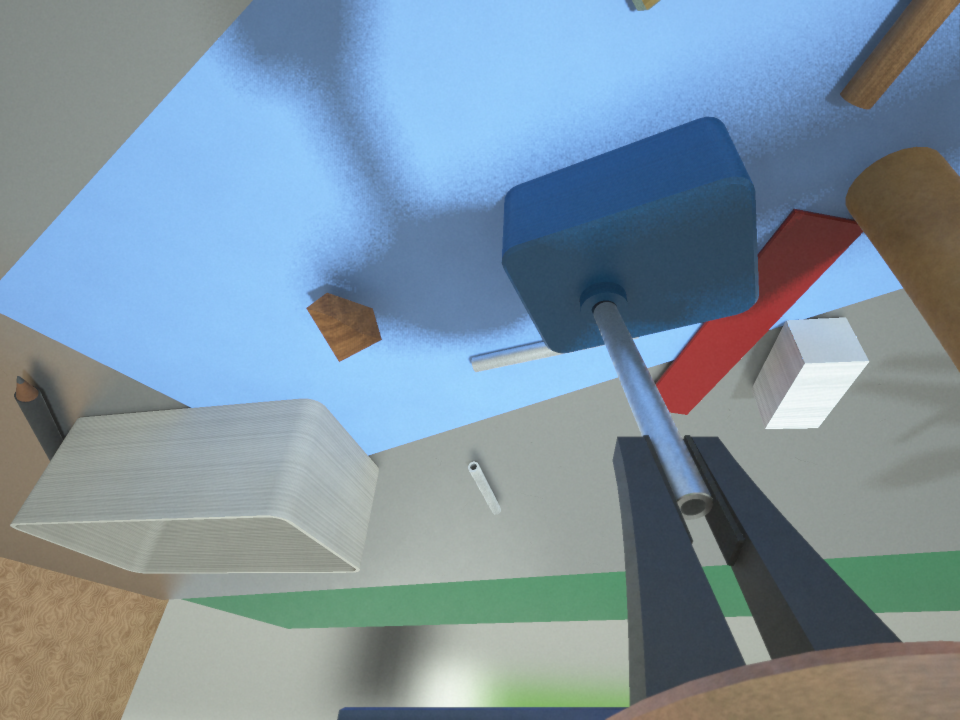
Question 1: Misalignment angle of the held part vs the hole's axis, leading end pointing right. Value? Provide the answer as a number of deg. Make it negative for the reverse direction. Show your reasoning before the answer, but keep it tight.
Leading end at (605,312)
50 mm back along its center line: (649,409)
If it were straight, that would be at (624,451)
The difference has a component of 29.2 px right
At about 4.11 px/mm, that's 29.2 / 4.11 = 7.1 mm
Its tail end leans asin(7.1 / 50) = 8° that way, so its leading end points left
=> -8

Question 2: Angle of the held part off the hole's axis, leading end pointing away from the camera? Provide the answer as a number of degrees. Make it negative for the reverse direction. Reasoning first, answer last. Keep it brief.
If it were straight, the held part would be seen about 48° from end-on
It's seen about 31° from end-on
Its tail end leans 48 - 31 = 17° towards the camera, so its leading end points away from the camera
=> 17

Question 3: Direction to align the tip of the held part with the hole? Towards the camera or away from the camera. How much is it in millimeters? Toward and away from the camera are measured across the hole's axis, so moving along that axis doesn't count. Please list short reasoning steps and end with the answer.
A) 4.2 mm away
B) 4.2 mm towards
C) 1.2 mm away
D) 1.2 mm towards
Leading end at (605,312), hole at (604,309)
Gap along the axis ≈ 2.8 mm
Pushed straight in, it lands at (604,306)
Its miss has a component of 2.5 px towards the camera
Scale that way ≈ 2.07 px/mm
Offset = 2.5 / 2.07 = 1.2 mm
=> C

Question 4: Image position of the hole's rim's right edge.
(616,307)

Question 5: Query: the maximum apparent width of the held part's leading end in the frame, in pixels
25

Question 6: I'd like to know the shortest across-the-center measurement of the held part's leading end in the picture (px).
20

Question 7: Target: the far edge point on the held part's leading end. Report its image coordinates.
(607,322)

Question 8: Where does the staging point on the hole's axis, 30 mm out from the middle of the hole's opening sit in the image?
(614,383)

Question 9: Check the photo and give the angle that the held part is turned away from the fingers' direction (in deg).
0

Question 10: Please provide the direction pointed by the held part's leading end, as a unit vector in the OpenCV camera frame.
[0.00, -0.55, 0.84]

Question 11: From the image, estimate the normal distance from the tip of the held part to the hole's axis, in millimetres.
1.2
